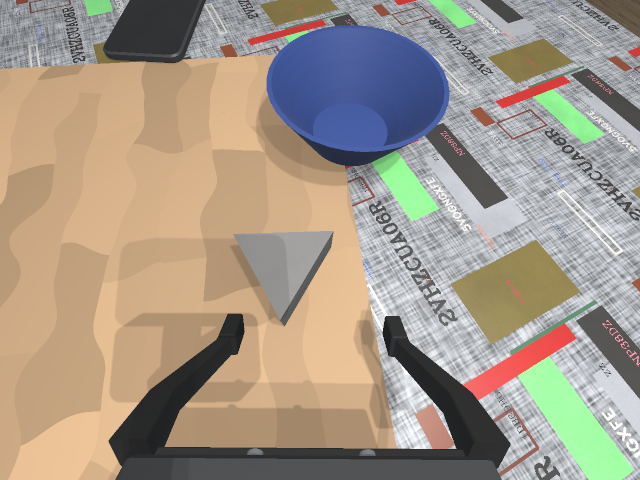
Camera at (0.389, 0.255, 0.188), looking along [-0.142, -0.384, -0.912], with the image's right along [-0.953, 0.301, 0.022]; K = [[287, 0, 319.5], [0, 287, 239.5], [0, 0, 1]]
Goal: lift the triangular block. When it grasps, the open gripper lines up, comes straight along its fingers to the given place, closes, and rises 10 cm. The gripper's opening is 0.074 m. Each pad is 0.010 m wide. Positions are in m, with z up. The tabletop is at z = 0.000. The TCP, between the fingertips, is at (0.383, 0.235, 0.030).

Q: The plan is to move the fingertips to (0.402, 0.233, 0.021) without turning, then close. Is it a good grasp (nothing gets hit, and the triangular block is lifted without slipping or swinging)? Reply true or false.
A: false

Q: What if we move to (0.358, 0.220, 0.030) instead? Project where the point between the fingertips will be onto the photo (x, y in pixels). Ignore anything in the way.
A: (347, 284)
